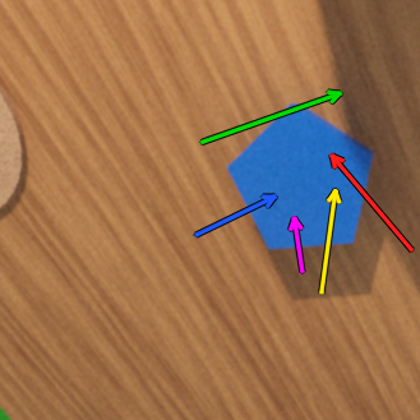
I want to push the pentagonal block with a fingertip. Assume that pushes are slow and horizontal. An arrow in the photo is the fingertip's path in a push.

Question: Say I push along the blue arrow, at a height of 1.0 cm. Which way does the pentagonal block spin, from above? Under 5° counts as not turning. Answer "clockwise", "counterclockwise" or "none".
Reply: none

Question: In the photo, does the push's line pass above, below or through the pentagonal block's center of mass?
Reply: Through it

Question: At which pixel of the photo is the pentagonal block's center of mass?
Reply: (306, 182)

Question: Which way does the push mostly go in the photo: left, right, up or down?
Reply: right
